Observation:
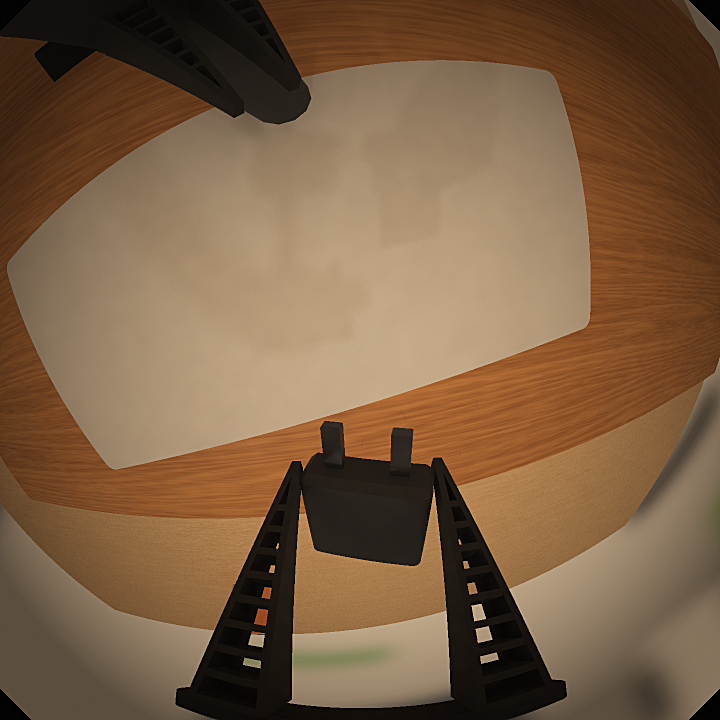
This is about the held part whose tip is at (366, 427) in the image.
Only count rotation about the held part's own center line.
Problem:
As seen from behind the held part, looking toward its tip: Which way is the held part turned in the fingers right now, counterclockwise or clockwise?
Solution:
Counterclockwise
